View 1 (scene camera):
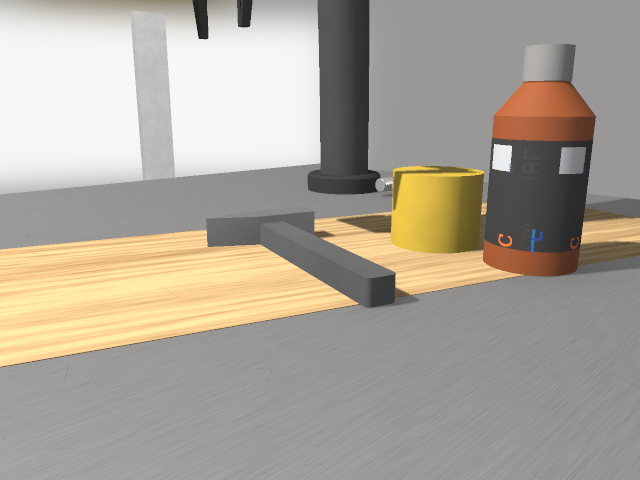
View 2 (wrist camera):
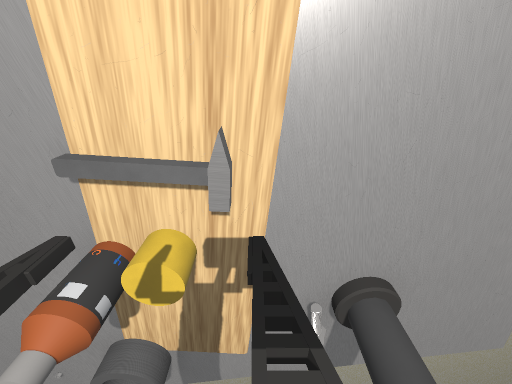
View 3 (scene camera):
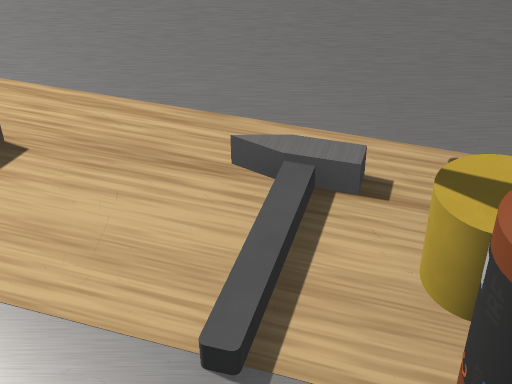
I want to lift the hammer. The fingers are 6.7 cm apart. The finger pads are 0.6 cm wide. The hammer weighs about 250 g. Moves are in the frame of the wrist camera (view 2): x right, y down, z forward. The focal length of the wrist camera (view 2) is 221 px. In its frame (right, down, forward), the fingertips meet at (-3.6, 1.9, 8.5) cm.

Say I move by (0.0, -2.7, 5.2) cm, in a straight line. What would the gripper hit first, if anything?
Nothing
